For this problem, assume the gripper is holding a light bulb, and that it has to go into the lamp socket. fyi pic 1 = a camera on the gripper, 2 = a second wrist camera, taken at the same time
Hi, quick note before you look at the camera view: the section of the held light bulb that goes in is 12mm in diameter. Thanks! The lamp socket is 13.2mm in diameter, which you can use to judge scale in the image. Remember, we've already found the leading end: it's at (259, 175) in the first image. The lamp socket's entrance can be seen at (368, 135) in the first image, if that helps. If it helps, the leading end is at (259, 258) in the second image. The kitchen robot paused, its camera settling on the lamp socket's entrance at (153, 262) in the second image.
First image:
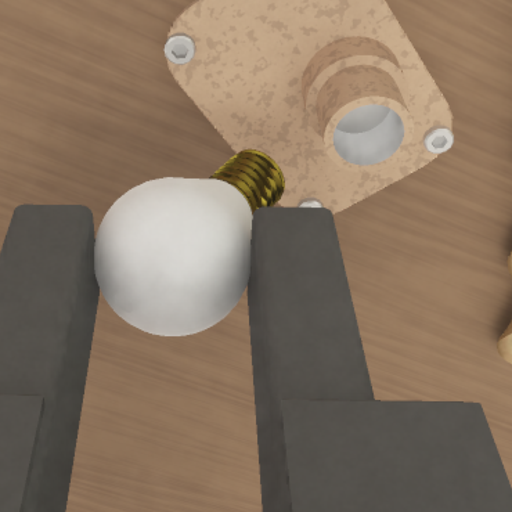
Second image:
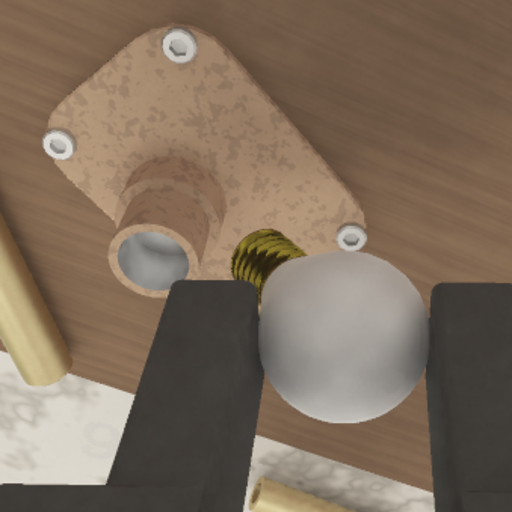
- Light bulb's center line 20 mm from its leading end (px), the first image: (197, 232)
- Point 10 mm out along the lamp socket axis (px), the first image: (378, 164)
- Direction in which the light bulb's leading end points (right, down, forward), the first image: [0.59, -0.53, 0.61]
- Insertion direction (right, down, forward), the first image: [0.03, -0.61, 0.79]
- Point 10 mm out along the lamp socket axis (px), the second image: (141, 294)
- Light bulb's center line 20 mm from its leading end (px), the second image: (319, 313)
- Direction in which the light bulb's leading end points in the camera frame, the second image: [-0.54, -0.48, 0.69]
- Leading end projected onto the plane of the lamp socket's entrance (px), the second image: (263, 239)
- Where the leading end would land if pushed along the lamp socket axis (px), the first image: (257, 158)
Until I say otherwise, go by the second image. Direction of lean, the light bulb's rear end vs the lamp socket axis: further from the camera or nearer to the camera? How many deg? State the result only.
Nearer, 16°
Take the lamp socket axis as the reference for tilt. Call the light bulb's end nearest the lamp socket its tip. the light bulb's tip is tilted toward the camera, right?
no
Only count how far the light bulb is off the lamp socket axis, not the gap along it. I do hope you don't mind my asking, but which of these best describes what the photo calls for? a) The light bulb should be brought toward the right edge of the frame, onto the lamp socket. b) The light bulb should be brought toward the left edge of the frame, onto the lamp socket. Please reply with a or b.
b
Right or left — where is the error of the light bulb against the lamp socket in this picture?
Right
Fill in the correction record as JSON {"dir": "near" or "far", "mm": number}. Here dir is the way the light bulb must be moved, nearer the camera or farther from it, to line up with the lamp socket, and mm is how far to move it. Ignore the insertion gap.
{"dir": "far", "mm": 11.7}
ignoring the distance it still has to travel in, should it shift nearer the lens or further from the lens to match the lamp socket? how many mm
further from the lens, 11.7 mm
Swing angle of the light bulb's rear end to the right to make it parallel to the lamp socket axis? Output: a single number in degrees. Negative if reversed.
-31
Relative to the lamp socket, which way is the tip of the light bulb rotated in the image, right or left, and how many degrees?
Left, 31 degrees
